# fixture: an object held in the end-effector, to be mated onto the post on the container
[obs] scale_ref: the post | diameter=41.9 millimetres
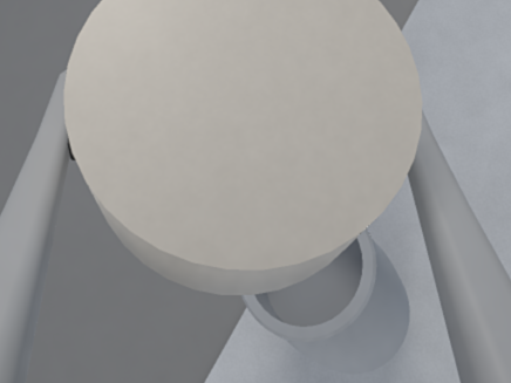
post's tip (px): (303, 262)
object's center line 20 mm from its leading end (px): (245, 92)
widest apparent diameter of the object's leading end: 291 px
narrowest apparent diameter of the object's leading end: 277 px
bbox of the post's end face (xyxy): [239, 195, 372, 337]
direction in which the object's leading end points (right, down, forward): [-0.08, 0.49, 0.87]
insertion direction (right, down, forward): [0.29, 0.52, 0.80]
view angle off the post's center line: 18 degrees
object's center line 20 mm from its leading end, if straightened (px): (193, 87)
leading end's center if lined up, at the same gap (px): (175, 136)
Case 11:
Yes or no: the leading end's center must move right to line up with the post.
no
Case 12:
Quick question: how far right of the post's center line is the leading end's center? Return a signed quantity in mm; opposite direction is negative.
11
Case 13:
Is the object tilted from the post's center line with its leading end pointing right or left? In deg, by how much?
left, 21 degrees
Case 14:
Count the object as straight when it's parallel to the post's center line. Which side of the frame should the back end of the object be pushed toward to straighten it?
Left
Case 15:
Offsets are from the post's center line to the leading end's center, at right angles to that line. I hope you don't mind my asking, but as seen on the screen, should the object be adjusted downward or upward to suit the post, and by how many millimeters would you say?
Upward, 2 mm
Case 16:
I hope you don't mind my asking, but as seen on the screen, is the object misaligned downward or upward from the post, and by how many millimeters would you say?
Downward, 2 mm
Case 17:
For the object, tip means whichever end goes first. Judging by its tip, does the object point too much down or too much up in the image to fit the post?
up
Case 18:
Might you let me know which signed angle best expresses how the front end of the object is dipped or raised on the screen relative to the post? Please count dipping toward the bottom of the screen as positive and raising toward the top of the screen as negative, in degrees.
-3°
